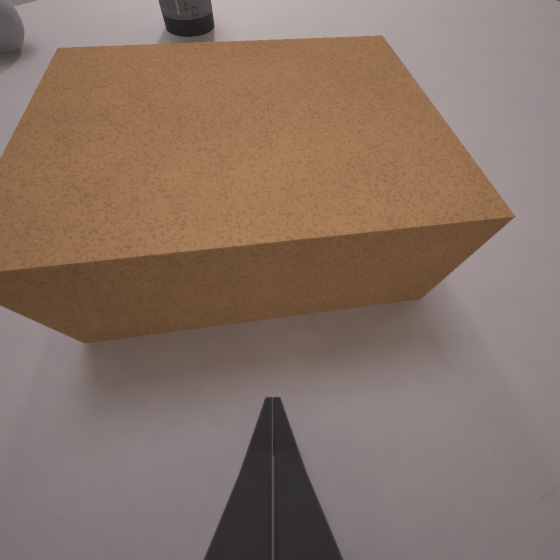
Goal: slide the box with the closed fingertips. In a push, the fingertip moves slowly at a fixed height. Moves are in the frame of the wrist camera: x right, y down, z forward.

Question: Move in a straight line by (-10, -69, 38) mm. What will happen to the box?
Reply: It slides along with almost no turn.

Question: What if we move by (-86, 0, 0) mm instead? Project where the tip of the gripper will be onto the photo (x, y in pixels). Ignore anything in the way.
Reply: (73, 403)

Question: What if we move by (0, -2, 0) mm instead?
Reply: (272, 398)

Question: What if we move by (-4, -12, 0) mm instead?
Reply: (262, 375)

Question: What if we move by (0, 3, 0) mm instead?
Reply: (272, 409)
